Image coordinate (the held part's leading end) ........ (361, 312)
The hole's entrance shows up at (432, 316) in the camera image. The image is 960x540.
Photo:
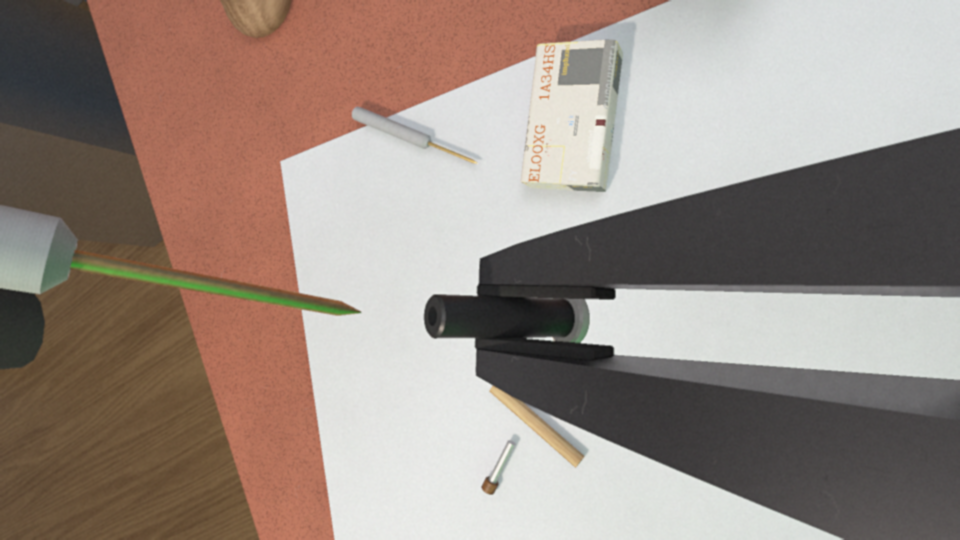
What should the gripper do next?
Tilt the held part's tail end 9° down in the image and 3° away from the camera, pivoting on its tip. Move the held part 2.3 mm toward the camera. Then guide it straight in.
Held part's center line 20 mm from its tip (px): (214, 285)
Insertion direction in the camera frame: [0.85, 0.06, 0.53]
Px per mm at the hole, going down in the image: 6.6
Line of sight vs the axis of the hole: 63°
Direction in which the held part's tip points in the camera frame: [0.81, 0.21, 0.55]
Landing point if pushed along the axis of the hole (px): (425, 313)
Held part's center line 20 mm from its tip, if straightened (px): (209, 309)
